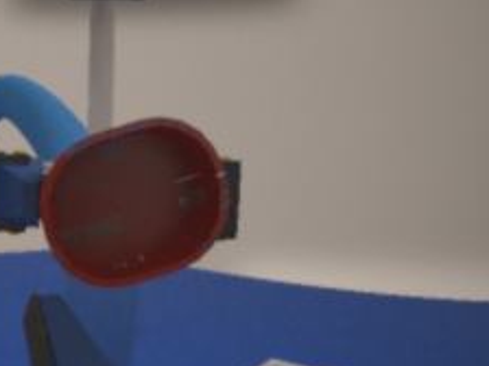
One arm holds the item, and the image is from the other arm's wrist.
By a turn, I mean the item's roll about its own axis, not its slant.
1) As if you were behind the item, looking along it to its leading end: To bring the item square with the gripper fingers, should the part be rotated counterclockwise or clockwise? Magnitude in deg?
Counterclockwise, 18°

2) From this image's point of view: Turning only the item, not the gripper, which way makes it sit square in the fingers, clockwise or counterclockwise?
Clockwise

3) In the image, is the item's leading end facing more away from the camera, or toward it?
Toward
